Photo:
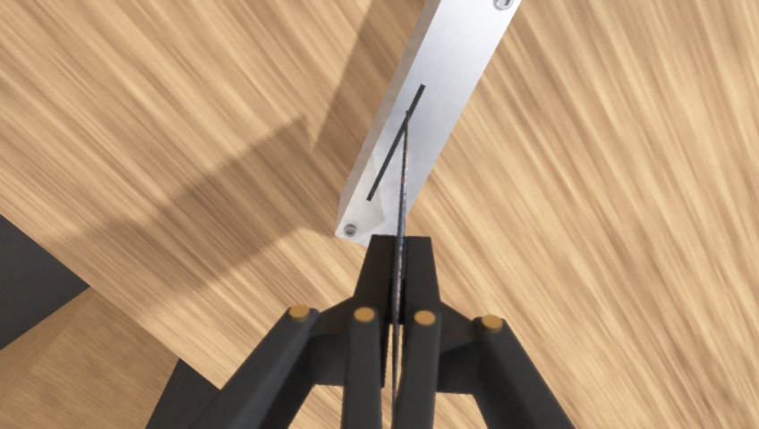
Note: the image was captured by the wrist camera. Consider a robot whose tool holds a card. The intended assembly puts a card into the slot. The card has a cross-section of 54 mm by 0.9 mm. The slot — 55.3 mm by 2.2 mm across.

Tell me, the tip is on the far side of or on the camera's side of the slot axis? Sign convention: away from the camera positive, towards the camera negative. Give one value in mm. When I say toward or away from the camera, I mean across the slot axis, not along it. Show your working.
Tip at (405, 173), slot at (394, 146)
Gap along the axis ≈ 16.4 mm
Pushed straight in, it lands at (403, 157)
Its miss has a component of 12.1 px away from the camera
Scale that way ≈ 2.24 px/mm
Offset = 12.1 / 2.24 = 5.4 mm
=> 5.4

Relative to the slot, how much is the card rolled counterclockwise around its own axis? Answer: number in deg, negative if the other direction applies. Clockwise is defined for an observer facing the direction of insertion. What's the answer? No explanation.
24

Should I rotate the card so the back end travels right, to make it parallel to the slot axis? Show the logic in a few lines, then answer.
Tip at (405, 173)
50 mm back along its center line: (400, 264)
If it were straight, that would be at (414, 241)
The difference has a component of 17.0 px left
At about 3.3 px/mm, that's 17.0 / 3.3 = 5.2 mm
Its back end leans asin(5.2 / 50) = 6° that way, so its tip points right
=> yes

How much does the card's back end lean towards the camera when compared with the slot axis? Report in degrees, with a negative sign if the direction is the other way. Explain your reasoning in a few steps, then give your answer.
If it were straight, the card would be seen about 24° from end-on
It's seen about 34° from end-on
Its back end leans 34 - 24 = 10° away from the camera, so its tip points towards the camera
=> -10
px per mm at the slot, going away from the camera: 2.3
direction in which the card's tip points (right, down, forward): [0.08, -0.63, 0.77]
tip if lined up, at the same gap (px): (395, 161)
